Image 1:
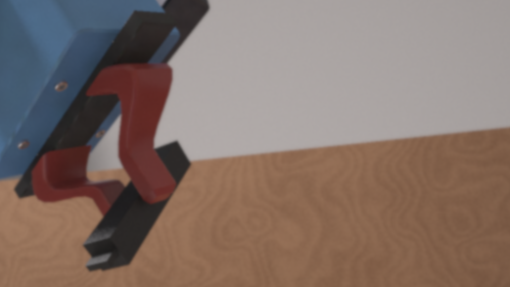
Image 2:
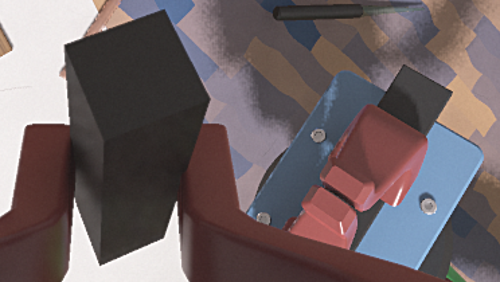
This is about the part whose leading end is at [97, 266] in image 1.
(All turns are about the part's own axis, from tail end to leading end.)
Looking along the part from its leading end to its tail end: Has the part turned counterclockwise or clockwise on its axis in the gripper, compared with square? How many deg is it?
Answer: 22.9 degrees clockwise
